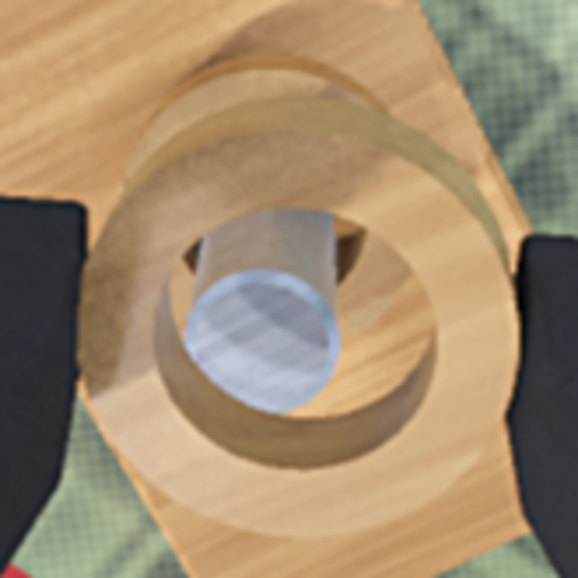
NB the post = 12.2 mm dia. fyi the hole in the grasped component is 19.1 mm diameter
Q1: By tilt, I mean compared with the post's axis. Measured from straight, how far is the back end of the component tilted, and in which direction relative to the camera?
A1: 4°, away from the camera
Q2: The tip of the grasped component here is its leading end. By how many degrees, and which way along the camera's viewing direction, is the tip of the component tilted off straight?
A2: 4° toward the camera
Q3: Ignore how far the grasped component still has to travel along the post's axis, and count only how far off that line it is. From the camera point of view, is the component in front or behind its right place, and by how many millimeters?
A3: In front, 8 mm
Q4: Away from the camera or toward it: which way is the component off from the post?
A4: toward
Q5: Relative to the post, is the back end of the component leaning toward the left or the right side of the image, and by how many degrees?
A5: Toward the left side, 4 degrees
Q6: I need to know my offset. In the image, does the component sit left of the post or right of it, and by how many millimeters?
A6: Right of it, 3 mm
